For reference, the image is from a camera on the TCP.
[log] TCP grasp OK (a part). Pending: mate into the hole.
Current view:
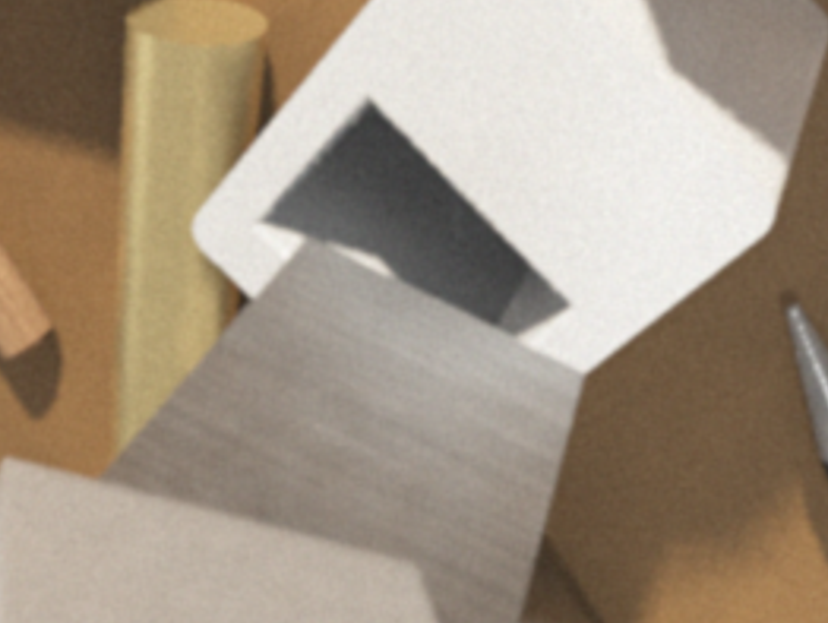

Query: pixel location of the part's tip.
(402, 382)

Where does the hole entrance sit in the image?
(409, 266)

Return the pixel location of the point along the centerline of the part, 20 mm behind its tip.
(364, 455)

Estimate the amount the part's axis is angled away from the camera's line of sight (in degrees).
24

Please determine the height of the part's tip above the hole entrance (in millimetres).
21.1

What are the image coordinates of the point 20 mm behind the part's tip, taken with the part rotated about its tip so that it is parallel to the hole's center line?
(345, 472)

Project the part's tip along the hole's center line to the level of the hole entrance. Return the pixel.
(453, 303)

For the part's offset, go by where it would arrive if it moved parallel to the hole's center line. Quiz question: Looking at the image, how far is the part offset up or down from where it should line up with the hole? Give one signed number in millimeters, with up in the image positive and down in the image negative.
-3.7 mm

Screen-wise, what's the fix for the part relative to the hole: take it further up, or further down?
Take it further up on the screen.

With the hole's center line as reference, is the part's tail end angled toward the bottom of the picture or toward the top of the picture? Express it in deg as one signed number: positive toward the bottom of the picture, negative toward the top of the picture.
-7

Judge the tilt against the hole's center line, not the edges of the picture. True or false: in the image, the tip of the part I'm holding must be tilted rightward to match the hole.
True

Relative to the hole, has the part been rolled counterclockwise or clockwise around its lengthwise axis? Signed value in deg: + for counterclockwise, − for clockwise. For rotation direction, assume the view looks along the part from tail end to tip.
19

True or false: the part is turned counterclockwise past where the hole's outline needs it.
True
